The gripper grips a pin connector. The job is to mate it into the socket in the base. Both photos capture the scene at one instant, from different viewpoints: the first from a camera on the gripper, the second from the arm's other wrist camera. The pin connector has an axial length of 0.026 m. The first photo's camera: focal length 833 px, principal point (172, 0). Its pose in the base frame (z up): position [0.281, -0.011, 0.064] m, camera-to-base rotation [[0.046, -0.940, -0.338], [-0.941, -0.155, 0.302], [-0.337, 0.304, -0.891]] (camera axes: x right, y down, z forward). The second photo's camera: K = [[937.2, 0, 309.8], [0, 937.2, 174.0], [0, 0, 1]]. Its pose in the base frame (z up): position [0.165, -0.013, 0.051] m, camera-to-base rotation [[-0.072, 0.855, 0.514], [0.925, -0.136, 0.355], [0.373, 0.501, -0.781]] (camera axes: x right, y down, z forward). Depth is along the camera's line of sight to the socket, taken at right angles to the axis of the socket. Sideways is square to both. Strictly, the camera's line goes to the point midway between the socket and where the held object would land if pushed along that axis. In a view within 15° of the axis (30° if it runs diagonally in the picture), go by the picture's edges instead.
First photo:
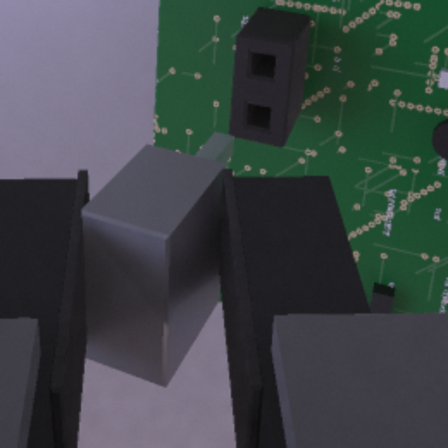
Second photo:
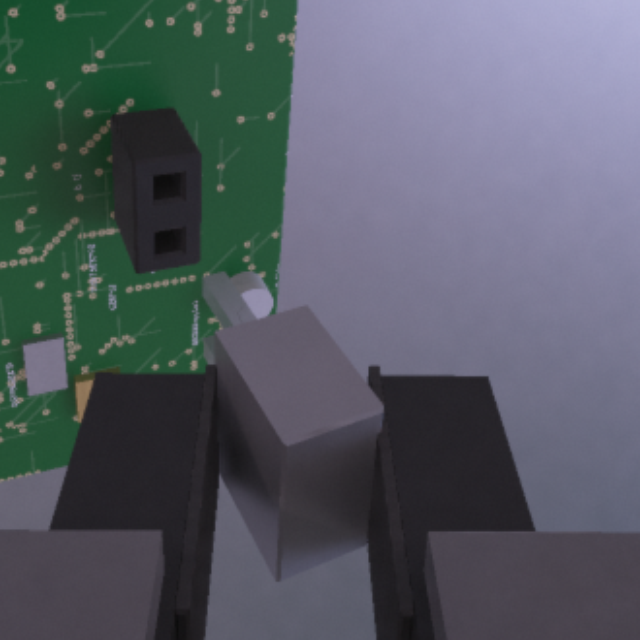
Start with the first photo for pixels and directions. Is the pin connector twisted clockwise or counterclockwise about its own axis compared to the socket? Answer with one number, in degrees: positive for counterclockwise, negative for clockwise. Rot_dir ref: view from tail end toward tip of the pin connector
1

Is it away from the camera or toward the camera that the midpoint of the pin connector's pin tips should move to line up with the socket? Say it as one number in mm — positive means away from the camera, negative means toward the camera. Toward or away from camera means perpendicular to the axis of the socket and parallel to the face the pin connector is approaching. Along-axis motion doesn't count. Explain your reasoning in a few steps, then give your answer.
The first photo: tip at (222, 172), socket at (260, 92)
The second photo: tip at (213, 314), socket at (168, 216)
Let g be the gap along the axis, d the offset away from the first photo's camera, and s the offset to the right in the first photo
s ≈ 1.1 mm
In the first photo it looks 10.5 mm out along the axis: 0.47 g + 0.88 d - 0.01 s = 10.5
In the second photo it looks 11.1 mm out along the axis: 0.59 g - 0.59 d - 0.55 s = 11.1
Solving: g = 20.7 mm, d = 0.9 mm
Final answer: -0.9

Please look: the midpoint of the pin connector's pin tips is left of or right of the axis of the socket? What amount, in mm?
Right, 1.1 mm
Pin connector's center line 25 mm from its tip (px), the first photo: (125, 298)
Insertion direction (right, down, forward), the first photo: [0.34, -0.30, 0.89]
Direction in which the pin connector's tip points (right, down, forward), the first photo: [0.42, -0.29, 0.86]
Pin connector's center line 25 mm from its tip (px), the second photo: (326, 494)
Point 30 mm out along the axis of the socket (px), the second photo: (248, 383)
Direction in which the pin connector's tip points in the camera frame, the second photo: [-0.45, -0.49, 0.75]
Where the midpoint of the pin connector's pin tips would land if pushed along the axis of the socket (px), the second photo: (163, 208)
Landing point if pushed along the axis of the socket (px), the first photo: (263, 101)
